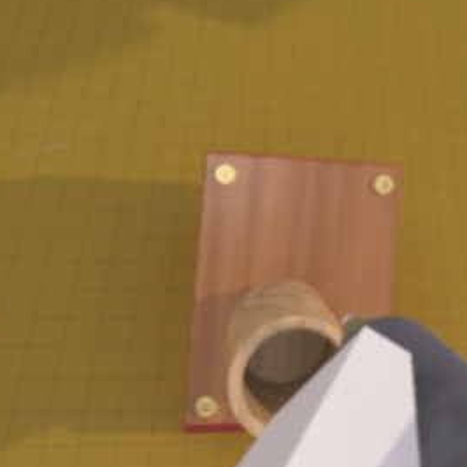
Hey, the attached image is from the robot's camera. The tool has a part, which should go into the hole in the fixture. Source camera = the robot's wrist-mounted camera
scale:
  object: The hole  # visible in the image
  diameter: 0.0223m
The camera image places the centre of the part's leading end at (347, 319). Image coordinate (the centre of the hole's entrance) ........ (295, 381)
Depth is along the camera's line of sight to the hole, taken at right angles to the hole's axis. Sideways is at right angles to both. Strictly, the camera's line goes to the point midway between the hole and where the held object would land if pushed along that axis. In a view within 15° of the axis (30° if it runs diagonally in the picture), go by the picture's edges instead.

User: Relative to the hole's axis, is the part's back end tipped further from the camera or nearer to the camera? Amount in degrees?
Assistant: 1° nearer

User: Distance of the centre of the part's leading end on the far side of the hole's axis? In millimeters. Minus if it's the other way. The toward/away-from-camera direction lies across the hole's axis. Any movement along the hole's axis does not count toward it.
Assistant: -8.7
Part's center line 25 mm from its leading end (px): (369, 349)
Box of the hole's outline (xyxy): [241, 330, 346, 433]
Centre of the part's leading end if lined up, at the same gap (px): (297, 390)
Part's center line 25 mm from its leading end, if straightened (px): (370, 352)
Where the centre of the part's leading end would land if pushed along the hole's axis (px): (342, 313)
